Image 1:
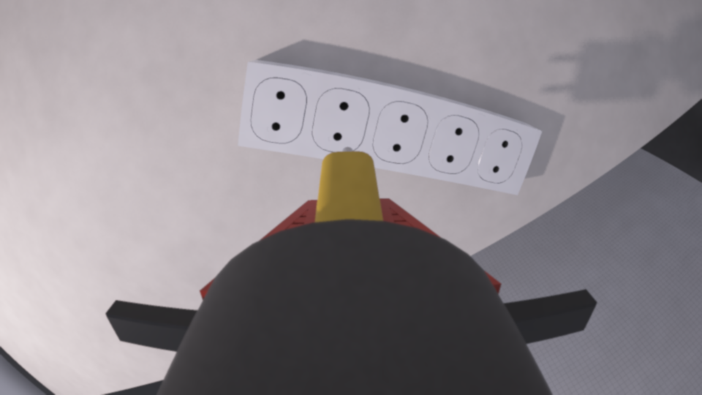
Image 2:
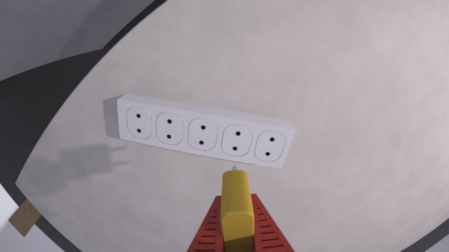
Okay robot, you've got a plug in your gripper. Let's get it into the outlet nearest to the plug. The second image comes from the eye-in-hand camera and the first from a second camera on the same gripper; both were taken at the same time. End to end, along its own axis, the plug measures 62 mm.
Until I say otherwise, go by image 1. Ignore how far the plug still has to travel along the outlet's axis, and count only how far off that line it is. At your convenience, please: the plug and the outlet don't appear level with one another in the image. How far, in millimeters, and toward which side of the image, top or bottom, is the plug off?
Toward the bottom, 4.7 mm
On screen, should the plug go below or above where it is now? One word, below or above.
above
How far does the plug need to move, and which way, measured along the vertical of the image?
4.7 mm toward the top
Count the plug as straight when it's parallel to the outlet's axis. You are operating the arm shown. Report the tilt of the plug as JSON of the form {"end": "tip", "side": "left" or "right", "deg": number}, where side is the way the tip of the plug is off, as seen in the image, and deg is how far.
{"end": "tip", "side": "right", "deg": 4}
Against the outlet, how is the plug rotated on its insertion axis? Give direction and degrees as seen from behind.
Anticlockwise 13°
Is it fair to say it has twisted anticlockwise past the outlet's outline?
Yes
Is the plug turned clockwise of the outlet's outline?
No.
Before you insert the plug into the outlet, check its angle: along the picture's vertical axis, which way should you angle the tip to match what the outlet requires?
Down
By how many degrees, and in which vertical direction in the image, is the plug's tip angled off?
8° up
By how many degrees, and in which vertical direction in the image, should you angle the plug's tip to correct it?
8° down
